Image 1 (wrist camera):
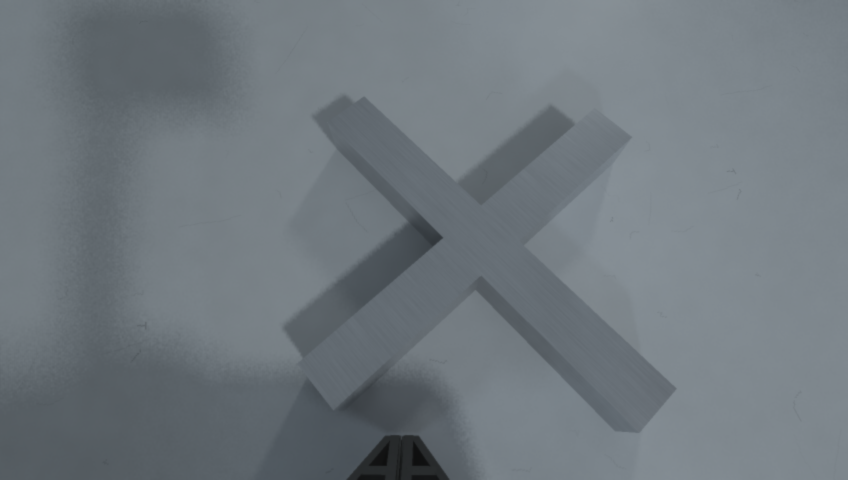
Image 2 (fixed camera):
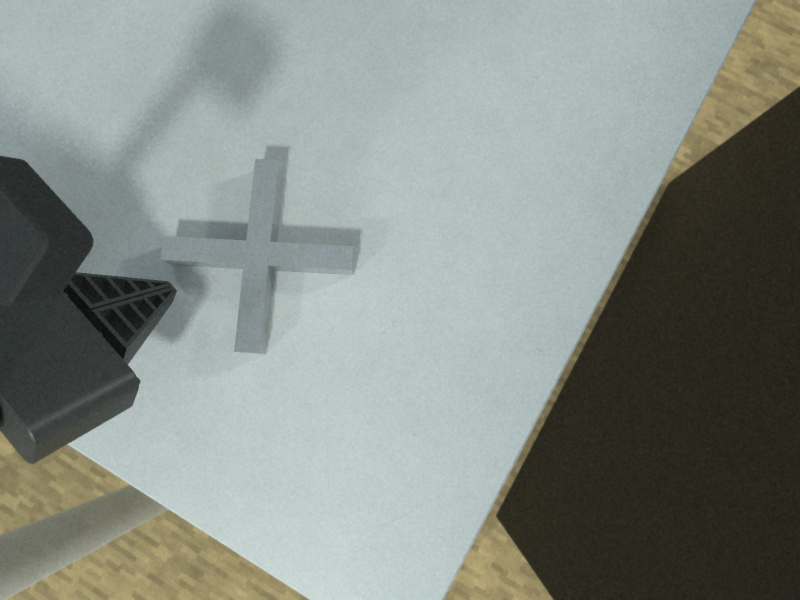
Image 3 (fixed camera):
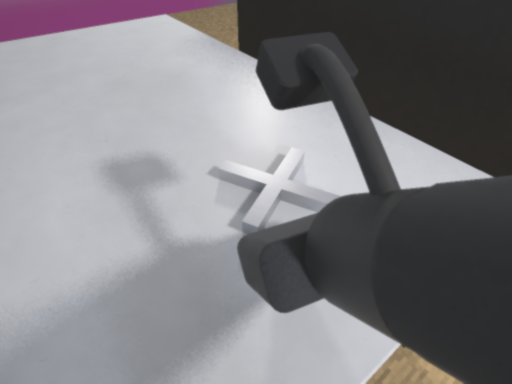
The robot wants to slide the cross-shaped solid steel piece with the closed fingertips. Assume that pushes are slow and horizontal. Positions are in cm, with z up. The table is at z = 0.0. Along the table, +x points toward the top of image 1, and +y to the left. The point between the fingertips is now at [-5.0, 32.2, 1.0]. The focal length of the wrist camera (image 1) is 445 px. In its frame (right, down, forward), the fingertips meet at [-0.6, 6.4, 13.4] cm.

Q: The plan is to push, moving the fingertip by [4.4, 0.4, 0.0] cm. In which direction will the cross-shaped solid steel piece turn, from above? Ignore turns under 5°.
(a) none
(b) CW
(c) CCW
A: b

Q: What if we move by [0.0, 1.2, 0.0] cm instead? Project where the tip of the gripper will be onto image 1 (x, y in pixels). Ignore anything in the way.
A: [363, 452]
